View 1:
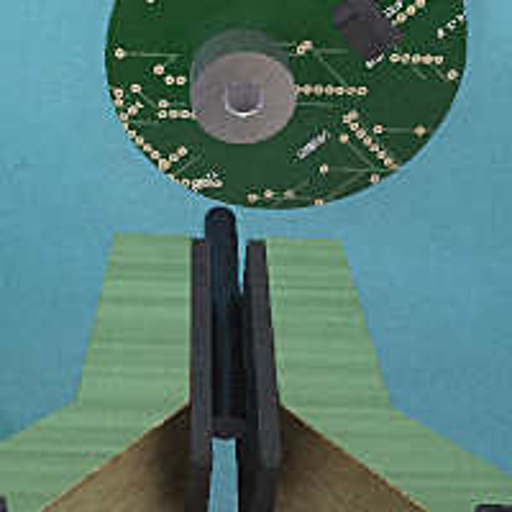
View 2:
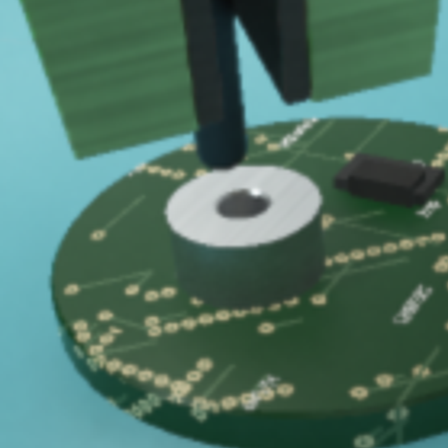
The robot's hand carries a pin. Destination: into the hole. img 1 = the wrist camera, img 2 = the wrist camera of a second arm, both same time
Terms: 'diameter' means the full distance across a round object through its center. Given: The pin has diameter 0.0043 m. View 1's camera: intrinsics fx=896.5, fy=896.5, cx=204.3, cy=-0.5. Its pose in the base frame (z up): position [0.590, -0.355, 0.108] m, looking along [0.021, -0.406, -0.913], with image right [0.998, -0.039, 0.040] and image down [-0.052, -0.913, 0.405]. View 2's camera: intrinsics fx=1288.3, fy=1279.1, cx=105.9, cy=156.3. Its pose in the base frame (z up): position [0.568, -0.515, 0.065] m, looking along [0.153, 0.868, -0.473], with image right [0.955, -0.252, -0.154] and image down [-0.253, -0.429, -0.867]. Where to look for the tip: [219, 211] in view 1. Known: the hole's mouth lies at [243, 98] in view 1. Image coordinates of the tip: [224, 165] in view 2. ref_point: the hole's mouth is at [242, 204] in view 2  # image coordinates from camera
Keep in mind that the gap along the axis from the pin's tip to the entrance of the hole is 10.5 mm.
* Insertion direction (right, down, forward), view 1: [-0.04, -0.40, 0.91]
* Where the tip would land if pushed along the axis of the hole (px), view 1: [215, 164]
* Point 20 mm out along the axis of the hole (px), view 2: [218, 6]
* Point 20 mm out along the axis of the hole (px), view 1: [257, 187]

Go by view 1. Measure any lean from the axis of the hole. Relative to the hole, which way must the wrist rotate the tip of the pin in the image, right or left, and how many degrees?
Left, 3 degrees

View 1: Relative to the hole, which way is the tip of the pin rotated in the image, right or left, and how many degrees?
Right, 3 degrees

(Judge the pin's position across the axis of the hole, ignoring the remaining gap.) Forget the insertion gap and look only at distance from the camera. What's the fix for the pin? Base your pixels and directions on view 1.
Move it toward the camera.

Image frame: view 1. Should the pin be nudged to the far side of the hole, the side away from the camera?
No

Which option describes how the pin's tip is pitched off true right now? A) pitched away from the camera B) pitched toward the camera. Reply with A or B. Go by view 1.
B
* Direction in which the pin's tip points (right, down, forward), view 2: [0.15, 0.78, 0.61]
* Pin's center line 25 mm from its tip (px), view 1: [224, 387]
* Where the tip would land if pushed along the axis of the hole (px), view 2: [237, 271]

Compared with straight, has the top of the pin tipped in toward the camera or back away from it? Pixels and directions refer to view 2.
It has tipped 9 degrees in toward the camera.

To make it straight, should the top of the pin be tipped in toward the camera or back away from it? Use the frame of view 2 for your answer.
It should be tipped 9 degrees back away from the camera.

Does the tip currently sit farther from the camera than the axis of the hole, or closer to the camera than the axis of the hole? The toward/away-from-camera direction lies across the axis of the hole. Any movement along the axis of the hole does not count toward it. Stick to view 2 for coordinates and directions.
Closer

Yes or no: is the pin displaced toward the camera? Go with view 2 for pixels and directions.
Yes
